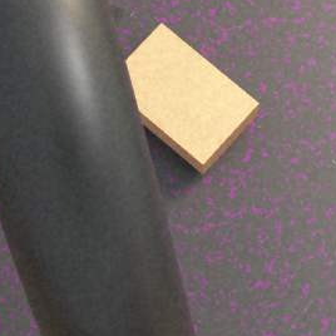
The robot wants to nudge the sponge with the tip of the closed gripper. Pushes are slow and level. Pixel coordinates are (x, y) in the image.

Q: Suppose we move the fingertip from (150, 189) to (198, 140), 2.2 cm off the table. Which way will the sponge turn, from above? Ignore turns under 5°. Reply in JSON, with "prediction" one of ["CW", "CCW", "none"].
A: {"prediction": "CCW"}
